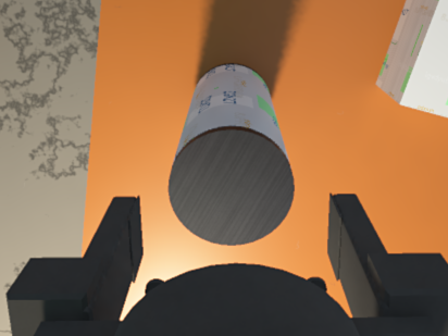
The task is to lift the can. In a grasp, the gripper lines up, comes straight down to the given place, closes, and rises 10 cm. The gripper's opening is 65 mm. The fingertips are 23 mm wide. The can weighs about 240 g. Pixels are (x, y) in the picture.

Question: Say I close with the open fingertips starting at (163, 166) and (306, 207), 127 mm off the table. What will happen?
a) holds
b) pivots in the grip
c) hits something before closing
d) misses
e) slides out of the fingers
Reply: a
